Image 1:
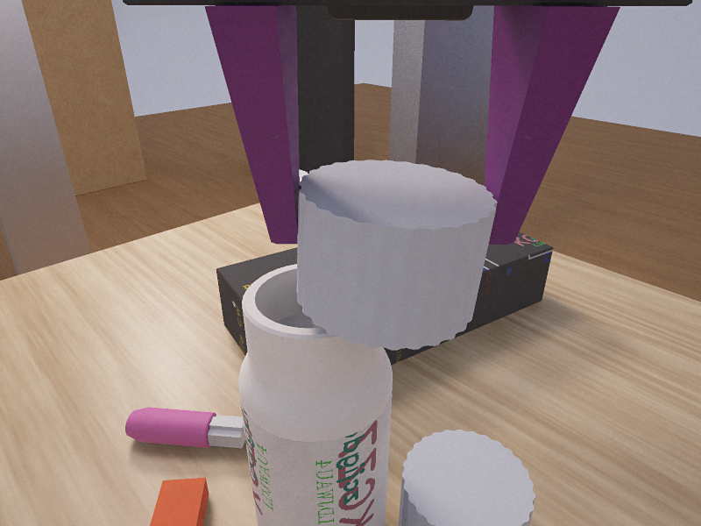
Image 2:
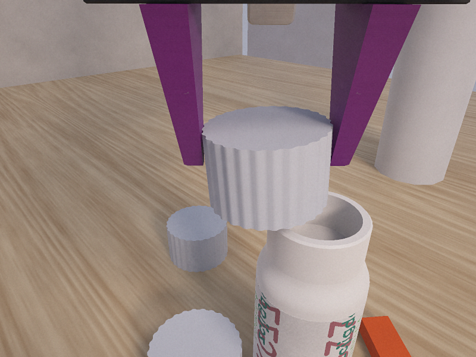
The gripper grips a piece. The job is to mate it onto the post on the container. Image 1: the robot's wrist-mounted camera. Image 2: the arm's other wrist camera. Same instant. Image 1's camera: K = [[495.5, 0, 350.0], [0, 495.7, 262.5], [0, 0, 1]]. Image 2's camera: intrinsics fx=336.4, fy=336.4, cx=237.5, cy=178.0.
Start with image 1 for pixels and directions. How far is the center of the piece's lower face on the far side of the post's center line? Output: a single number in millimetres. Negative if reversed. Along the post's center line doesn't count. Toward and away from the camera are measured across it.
-7
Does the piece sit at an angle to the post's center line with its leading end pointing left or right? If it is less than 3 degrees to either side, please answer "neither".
Left
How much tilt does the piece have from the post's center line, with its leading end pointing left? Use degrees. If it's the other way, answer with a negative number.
4
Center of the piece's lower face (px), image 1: (384, 295)
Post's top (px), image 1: (313, 294)
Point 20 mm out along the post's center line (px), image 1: (310, 227)
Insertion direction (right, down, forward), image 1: [0.00, 0.88, 0.47]
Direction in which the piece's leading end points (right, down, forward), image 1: [-0.07, 0.88, 0.47]
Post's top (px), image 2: (319, 213)
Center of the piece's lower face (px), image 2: (267, 195)
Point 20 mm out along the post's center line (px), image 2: (325, 165)
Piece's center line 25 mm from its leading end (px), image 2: (266, 134)
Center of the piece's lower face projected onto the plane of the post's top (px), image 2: (267, 204)
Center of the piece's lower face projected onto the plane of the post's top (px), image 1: (384, 308)
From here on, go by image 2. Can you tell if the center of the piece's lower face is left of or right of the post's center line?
Left
